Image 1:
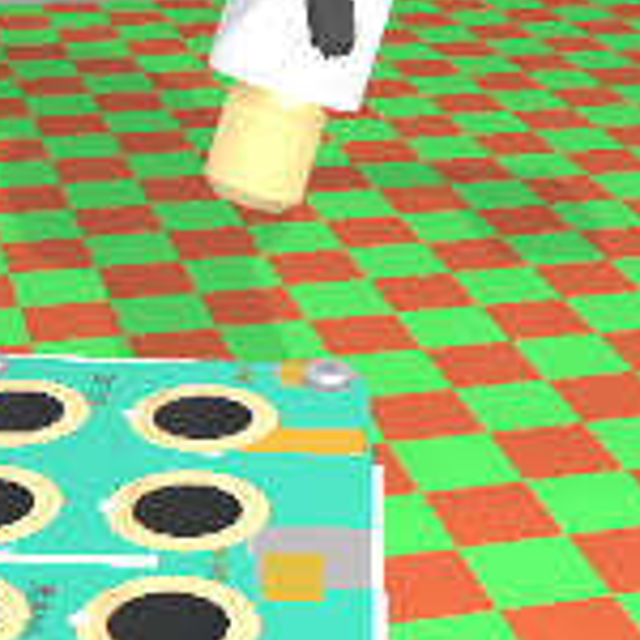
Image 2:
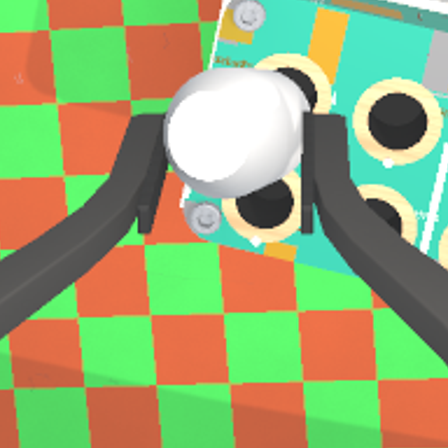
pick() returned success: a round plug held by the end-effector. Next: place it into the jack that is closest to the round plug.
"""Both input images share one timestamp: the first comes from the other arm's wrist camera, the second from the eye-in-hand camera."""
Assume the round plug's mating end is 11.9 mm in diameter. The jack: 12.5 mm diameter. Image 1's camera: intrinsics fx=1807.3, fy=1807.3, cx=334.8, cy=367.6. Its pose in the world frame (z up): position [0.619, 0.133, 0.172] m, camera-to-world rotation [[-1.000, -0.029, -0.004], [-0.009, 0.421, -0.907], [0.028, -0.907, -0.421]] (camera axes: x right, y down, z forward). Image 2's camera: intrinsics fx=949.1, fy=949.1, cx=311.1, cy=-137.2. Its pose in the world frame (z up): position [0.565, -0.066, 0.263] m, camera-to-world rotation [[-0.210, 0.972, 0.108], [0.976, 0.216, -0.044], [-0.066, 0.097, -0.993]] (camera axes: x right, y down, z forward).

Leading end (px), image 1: (248, 200)
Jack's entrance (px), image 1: (203, 417)
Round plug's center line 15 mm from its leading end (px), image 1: (285, 78)
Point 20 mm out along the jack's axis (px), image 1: (202, 268)
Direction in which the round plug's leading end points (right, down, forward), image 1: [-0.30, 0.93, 0.22]
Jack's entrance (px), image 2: (287, 95)
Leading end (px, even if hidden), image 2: (277, 121)
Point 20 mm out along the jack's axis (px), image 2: (277, 132)
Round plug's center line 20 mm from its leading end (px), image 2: (248, 127)
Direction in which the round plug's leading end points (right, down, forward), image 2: [0.19, 0.22, 0.96]
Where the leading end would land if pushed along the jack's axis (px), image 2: (291, 71)
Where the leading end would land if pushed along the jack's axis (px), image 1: (246, 417)

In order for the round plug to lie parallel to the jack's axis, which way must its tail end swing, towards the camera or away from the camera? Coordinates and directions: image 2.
Away

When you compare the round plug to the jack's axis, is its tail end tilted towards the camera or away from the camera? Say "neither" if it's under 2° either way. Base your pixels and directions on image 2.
Towards

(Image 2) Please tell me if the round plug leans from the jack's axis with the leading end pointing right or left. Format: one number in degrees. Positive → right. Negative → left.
11.7

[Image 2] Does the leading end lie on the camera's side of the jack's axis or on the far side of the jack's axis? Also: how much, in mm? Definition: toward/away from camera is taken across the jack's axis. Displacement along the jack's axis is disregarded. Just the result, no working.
5.3 mm to the camera's side

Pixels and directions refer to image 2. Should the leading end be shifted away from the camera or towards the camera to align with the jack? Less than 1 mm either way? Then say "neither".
Away
